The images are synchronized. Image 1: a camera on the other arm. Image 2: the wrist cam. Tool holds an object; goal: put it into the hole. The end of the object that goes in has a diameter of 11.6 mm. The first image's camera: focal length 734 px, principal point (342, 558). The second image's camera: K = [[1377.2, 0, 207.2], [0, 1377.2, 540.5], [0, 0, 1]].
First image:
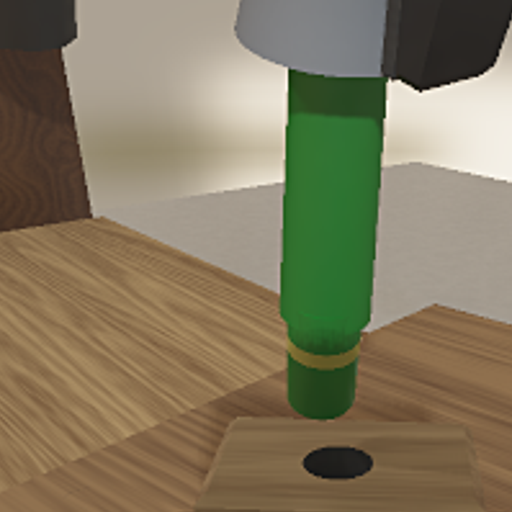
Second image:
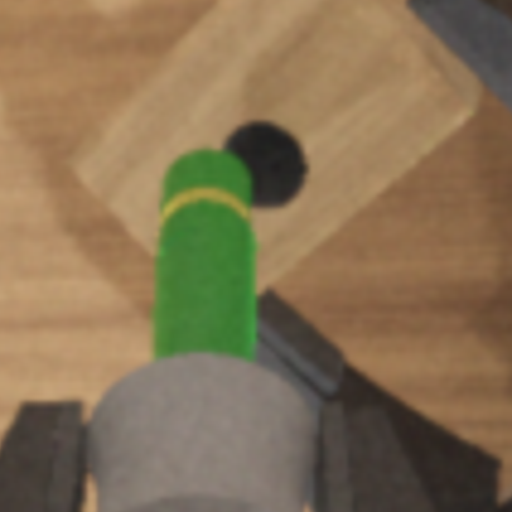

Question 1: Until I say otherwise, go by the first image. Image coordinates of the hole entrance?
(338, 462)
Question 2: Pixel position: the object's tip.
(320, 397)
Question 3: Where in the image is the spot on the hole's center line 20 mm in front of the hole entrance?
(338, 349)
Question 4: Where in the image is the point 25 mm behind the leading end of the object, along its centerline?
(327, 262)
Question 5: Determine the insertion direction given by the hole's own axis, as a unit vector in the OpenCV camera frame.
[-0.01, 0.81, 0.59]
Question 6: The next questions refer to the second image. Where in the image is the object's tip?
(206, 187)
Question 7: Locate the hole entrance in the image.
(263, 166)
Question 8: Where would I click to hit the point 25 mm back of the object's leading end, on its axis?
(204, 295)
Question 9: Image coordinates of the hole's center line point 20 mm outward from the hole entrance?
(222, 220)
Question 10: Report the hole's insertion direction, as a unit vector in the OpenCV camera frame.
[0.28, -0.55, 0.79]
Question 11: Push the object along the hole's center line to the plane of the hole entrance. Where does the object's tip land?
(227, 161)
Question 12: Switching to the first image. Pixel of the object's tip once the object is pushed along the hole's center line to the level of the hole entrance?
(321, 451)
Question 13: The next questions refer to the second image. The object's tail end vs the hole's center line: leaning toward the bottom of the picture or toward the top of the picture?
down
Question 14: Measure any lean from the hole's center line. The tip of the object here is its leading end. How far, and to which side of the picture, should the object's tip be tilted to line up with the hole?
15° to the right
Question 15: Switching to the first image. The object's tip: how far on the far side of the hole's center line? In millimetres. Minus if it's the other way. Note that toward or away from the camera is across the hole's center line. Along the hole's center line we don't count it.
3.9
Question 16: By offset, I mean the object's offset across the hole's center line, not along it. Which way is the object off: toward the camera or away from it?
Away from the camera, 3.9 mm.
